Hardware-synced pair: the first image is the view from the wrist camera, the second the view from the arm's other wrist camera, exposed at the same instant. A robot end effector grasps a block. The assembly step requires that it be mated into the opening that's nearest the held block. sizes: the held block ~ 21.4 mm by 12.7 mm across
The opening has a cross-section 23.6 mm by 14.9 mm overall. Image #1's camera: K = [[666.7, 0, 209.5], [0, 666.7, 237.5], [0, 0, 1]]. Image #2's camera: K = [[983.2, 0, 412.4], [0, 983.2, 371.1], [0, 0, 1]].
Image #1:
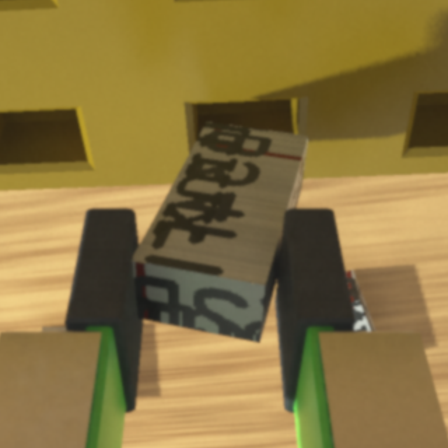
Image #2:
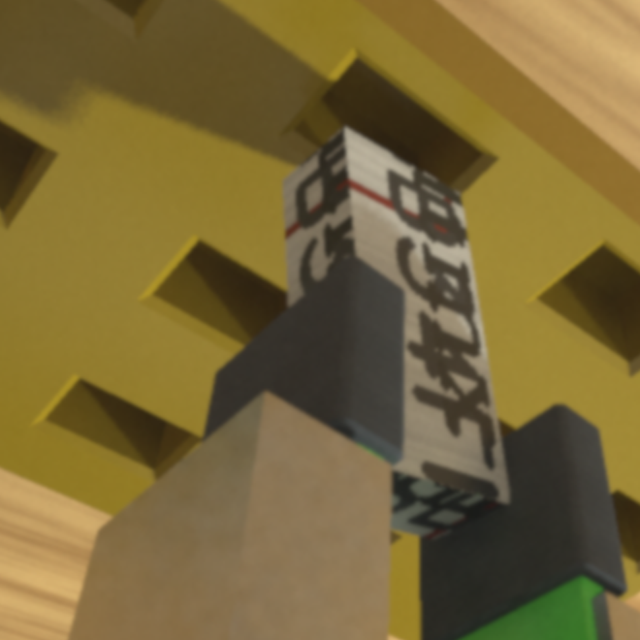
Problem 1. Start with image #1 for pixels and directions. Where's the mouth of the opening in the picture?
(246, 133)
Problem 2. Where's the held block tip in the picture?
(255, 155)
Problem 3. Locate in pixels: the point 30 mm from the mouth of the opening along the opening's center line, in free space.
(252, 225)
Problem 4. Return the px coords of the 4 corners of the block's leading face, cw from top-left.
(206, 121), (308, 136), (302, 187), (206, 173)
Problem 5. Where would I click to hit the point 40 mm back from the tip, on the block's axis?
(207, 275)
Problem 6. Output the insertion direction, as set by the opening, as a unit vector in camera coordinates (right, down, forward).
[0.00, -0.71, 0.71]
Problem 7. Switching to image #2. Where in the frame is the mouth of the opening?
(389, 147)
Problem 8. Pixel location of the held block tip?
(373, 187)
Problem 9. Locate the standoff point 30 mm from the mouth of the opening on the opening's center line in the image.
(385, 282)
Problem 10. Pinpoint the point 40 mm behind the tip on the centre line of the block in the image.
(401, 451)
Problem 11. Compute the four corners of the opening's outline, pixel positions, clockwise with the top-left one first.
(356, 62), (484, 159), (418, 223), (292, 136)
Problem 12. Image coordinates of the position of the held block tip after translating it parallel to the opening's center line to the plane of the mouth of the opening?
(375, 148)
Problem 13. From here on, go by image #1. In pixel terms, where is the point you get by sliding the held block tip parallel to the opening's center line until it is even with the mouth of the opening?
(253, 128)
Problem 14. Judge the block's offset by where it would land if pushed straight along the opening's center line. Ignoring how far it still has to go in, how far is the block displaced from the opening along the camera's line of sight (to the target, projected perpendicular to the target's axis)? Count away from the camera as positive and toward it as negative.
-1 mm
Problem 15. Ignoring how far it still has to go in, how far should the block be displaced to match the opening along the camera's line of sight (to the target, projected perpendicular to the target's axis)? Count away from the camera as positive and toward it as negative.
+1 mm
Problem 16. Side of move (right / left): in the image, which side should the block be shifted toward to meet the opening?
Left
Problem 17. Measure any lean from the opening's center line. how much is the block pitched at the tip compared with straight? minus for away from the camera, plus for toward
-8°
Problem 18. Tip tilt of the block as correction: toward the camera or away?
As correction, the tip should be tilted 8° toward the camera.
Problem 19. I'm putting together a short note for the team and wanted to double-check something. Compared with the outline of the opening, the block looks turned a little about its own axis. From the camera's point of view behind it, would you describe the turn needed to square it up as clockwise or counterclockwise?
Counterclockwise
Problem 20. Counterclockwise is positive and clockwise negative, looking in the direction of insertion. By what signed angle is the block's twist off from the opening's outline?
-3°
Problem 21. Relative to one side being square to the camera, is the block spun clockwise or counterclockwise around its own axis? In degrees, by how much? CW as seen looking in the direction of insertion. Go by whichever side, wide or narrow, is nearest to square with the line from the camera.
Counterclockwise, 15°
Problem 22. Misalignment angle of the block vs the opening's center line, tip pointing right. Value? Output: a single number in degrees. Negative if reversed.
14
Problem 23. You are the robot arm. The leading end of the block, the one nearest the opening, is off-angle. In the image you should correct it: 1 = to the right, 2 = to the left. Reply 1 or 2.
2
